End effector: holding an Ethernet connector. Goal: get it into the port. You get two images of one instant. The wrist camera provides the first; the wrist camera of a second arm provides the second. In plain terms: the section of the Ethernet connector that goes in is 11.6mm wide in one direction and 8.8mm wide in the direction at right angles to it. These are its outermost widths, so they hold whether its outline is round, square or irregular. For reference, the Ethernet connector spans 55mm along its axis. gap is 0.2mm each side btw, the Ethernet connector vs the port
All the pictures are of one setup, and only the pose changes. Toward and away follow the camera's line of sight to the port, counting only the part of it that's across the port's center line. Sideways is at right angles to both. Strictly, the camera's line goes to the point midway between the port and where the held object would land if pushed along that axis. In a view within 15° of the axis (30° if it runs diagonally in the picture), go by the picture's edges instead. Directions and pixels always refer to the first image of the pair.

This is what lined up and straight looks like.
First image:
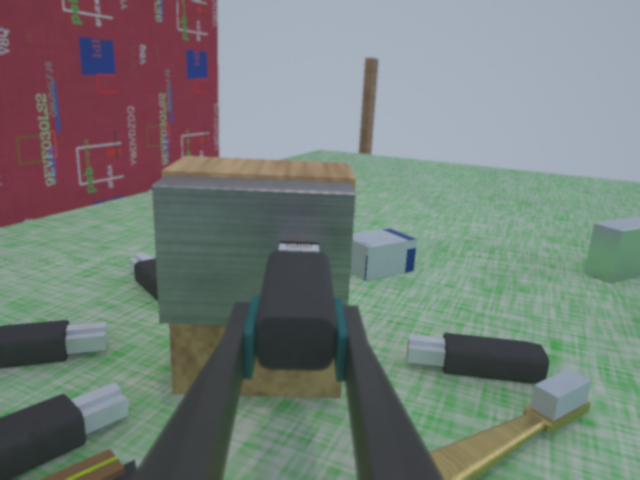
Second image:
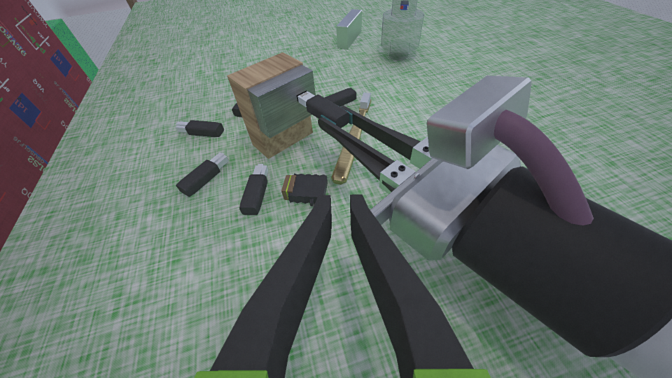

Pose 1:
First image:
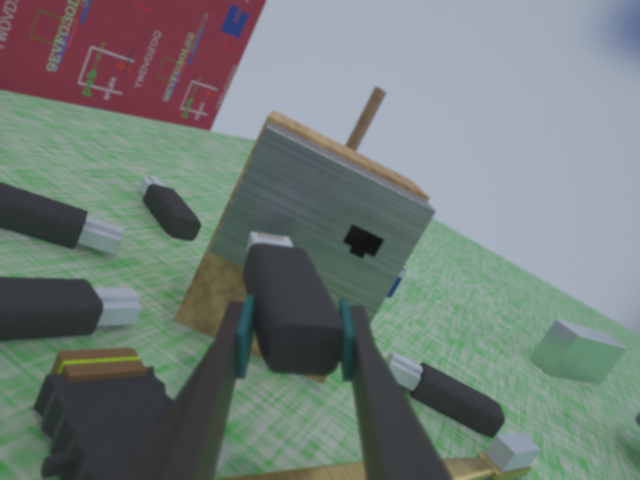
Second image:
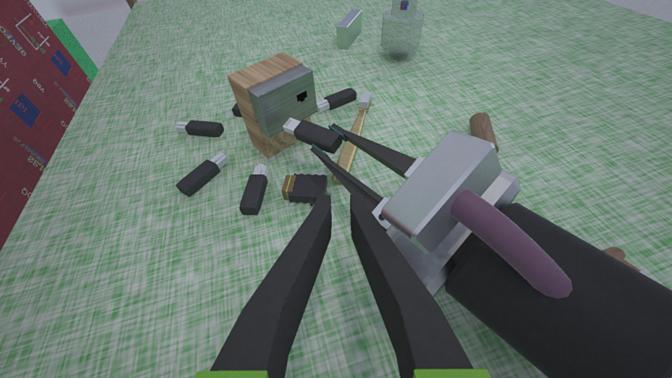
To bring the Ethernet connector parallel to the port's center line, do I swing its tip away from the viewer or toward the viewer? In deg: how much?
away, 6°

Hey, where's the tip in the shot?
(267, 244)

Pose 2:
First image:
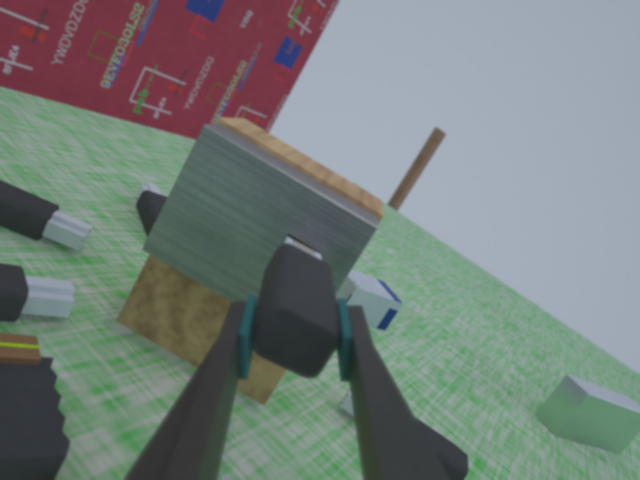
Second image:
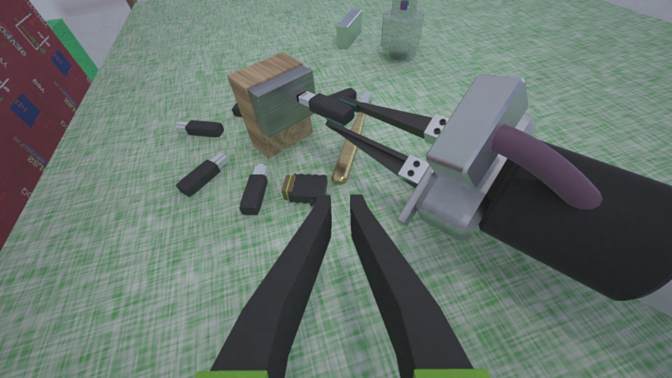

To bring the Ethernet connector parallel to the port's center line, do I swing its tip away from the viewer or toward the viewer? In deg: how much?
0°

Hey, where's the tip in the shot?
(298, 254)

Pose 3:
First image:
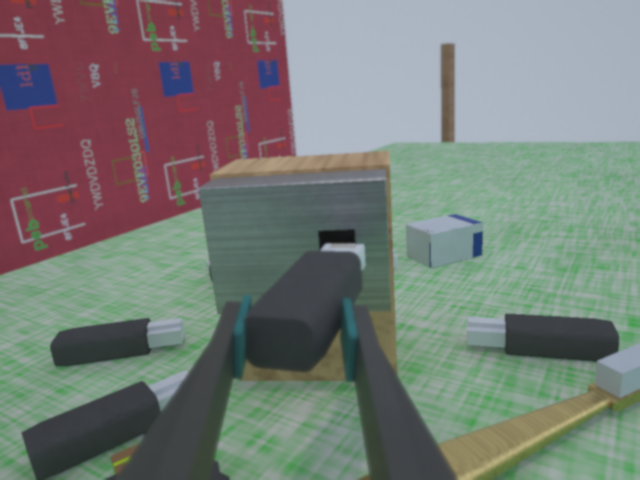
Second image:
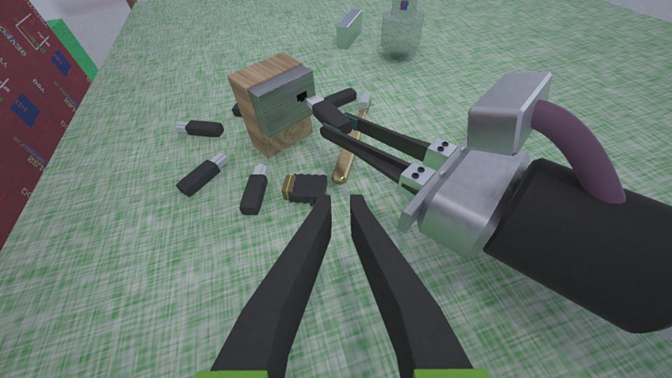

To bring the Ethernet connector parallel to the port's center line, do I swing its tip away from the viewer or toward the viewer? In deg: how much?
away, 3°

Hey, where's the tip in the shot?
(345, 254)

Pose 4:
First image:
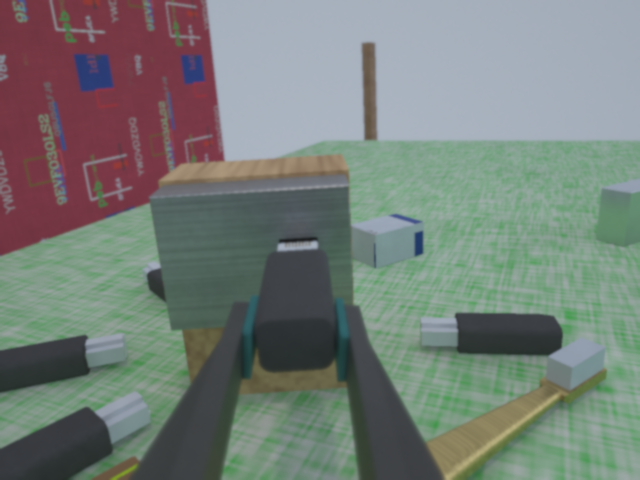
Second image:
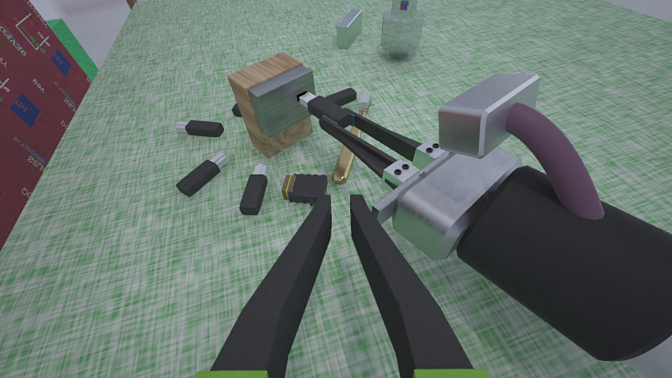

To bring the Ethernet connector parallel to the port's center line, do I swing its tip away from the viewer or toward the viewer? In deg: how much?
0°

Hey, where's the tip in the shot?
(298, 252)

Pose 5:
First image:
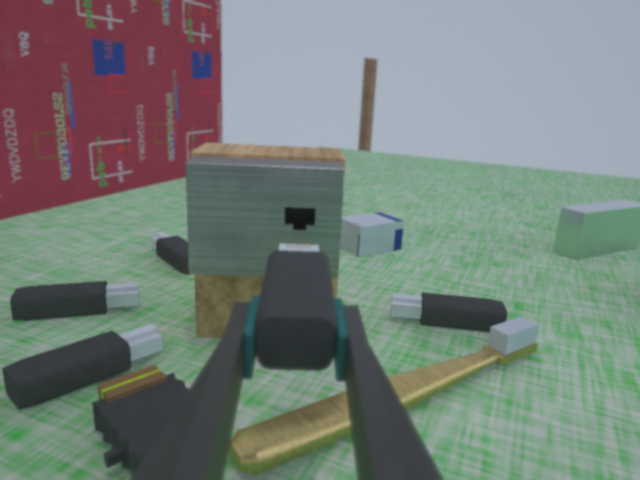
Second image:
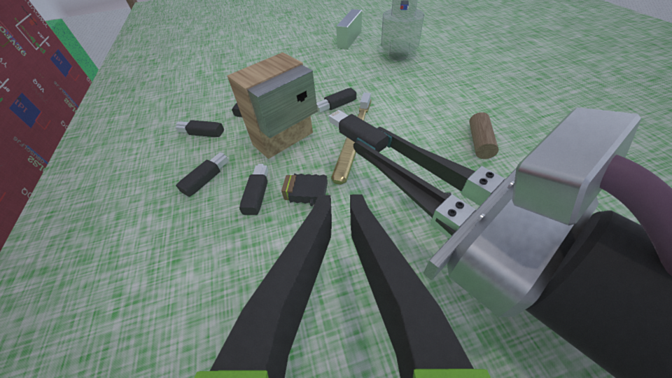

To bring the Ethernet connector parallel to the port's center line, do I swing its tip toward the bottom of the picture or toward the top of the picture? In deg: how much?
0°

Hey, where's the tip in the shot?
(298, 254)
